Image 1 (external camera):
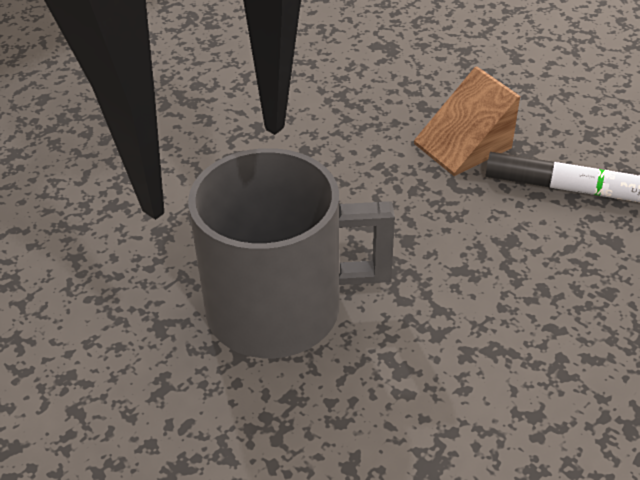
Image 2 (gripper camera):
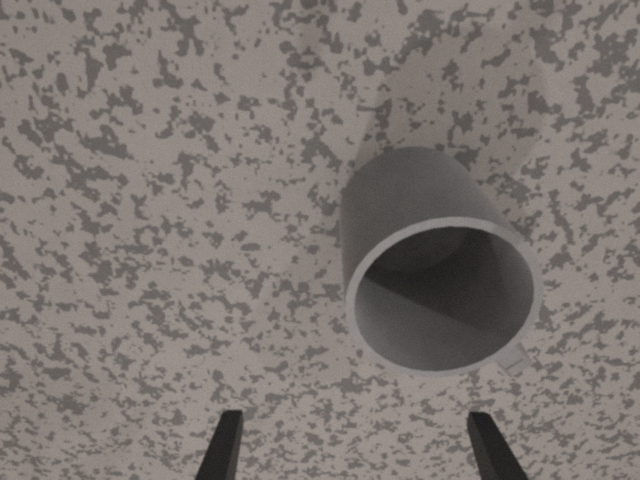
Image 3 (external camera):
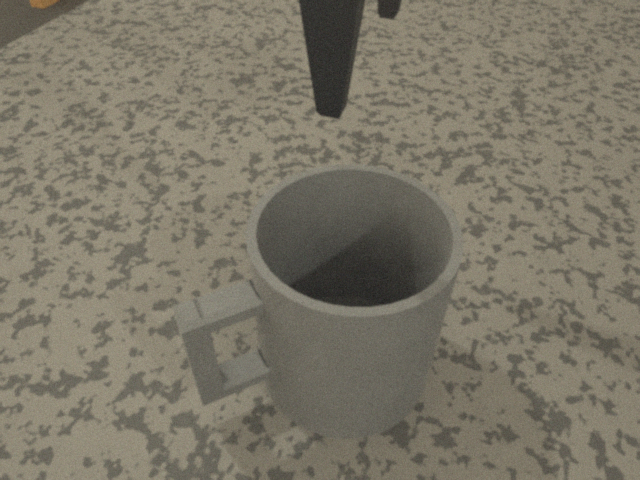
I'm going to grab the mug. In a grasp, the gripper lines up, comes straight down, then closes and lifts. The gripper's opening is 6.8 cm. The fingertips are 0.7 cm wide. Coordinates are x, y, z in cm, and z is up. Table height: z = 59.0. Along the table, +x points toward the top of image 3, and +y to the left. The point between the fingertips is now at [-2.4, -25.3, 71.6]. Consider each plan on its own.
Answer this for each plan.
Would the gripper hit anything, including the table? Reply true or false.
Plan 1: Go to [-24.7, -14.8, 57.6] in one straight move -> true
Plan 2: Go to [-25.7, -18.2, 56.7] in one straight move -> true
